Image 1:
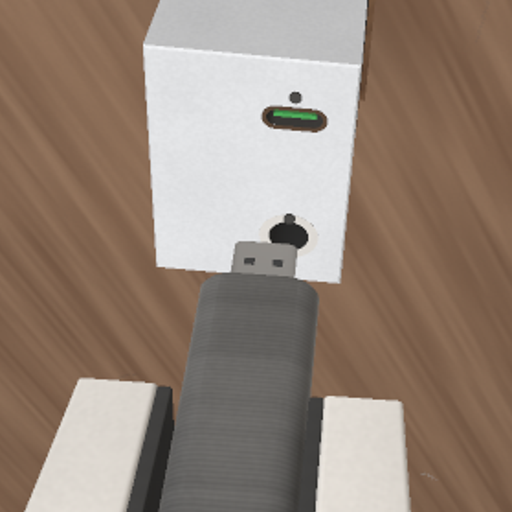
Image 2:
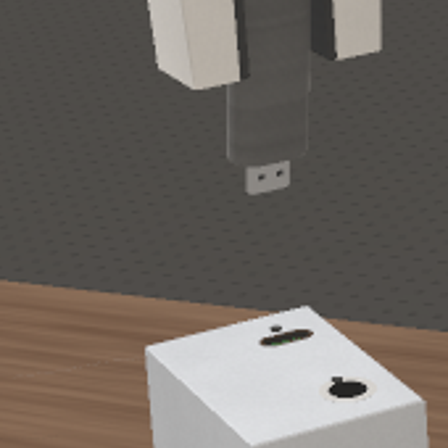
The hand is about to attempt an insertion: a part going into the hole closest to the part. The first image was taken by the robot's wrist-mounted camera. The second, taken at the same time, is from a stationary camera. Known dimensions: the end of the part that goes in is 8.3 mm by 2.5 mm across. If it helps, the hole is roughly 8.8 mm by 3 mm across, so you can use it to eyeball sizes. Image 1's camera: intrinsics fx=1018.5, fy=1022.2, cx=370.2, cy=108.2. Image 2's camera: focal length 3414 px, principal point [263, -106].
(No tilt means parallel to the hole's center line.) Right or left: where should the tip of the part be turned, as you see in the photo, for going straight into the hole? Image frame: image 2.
right

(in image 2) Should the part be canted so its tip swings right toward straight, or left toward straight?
Right

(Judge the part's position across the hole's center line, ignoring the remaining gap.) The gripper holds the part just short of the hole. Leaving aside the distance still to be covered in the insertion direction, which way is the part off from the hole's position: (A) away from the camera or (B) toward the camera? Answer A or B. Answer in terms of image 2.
A

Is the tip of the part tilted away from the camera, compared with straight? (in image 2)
Yes

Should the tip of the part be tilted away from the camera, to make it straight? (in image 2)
No

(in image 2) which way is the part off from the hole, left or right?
left
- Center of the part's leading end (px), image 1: [266, 247]
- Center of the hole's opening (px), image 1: [294, 119]
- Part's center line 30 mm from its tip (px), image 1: [236, 465]
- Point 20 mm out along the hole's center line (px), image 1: [280, 208]
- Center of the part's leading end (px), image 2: [267, 188]
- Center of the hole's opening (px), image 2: [286, 338]
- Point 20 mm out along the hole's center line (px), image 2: [278, 235]
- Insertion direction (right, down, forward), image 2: [0.07, 0.95, 0.29]
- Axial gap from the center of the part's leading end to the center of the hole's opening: 28.8 mm
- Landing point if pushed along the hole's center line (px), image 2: [279, 336]
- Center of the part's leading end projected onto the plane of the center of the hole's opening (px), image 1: [289, 112]

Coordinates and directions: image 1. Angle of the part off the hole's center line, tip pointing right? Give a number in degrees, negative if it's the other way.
-1

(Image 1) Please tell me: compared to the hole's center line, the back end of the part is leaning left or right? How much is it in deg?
Right, 1°
